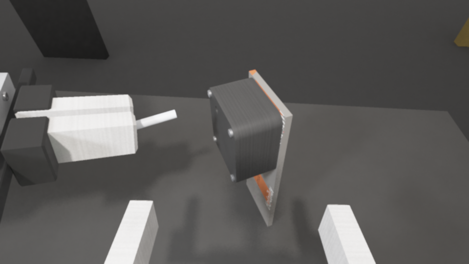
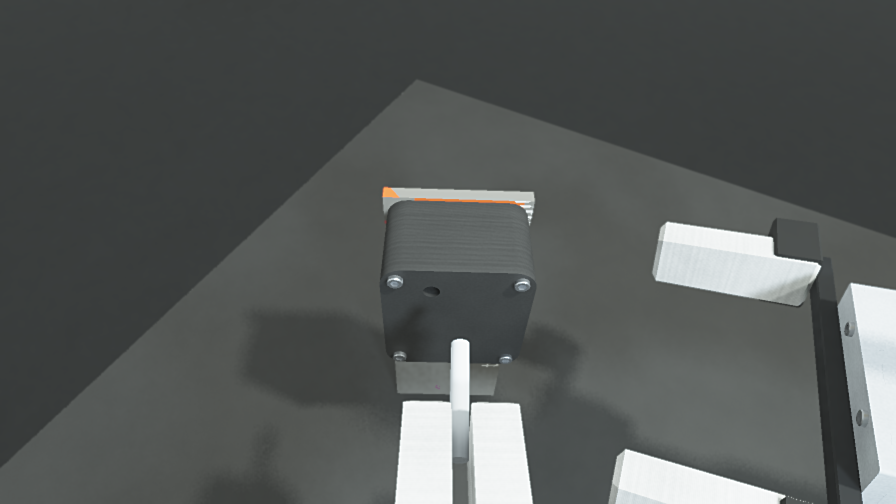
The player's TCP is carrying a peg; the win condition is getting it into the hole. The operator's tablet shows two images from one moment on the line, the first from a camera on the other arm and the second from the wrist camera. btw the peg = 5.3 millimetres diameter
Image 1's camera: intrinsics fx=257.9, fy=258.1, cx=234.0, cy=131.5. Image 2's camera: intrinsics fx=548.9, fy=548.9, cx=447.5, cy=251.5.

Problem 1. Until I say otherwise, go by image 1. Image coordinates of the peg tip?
[175, 113]
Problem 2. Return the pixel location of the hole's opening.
[216, 110]
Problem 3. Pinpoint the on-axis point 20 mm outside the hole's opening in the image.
[190, 117]
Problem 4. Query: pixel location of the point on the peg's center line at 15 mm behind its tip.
[152, 120]
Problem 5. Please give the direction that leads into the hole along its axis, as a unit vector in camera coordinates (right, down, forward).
[0.93, -0.28, 0.24]
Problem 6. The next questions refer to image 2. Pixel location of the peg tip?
[460, 343]
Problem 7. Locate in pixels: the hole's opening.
[431, 291]
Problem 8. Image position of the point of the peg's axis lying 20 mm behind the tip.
[459, 408]
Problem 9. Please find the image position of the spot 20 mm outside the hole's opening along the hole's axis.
[429, 340]
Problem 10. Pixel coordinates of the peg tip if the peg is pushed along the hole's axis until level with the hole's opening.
[459, 266]
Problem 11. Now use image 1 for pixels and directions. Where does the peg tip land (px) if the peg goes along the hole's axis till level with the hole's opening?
[219, 102]
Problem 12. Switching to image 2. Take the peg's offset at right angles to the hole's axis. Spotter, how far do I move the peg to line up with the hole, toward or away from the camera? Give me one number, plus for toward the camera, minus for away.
-14.3 mm
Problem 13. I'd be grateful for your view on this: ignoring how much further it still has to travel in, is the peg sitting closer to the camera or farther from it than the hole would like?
closer
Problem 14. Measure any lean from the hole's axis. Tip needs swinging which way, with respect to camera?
Away from the camera.
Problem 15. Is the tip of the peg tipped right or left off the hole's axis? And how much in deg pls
1° right
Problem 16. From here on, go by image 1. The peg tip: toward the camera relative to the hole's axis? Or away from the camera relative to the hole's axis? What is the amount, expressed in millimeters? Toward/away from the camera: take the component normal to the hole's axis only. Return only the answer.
16.5 mm toward
